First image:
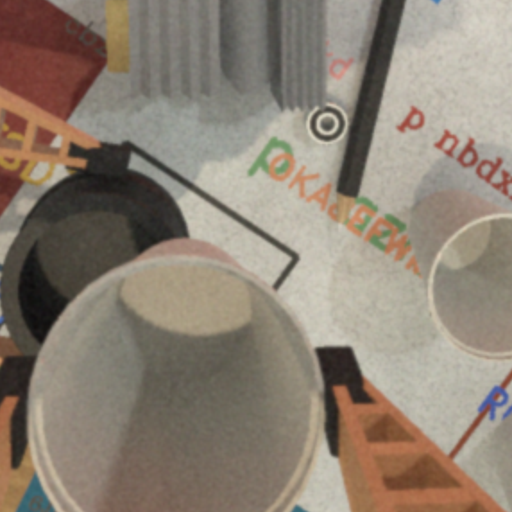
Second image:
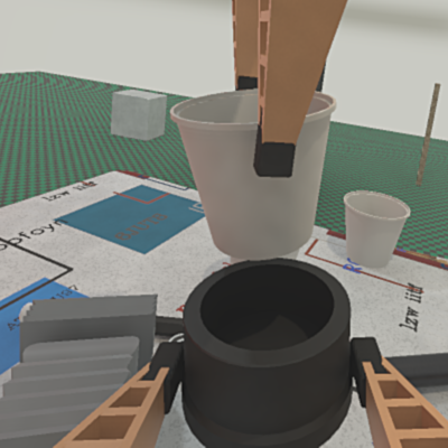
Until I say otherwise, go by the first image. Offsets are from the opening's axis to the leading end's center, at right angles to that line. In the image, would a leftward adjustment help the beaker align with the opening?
Yes
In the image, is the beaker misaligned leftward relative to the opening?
No
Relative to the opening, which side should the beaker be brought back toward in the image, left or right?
Left
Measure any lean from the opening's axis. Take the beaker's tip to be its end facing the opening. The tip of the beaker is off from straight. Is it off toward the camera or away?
away
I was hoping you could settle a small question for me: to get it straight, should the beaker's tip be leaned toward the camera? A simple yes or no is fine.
Yes
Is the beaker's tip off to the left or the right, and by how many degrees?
The right, 3.1°
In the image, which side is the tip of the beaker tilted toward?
Right
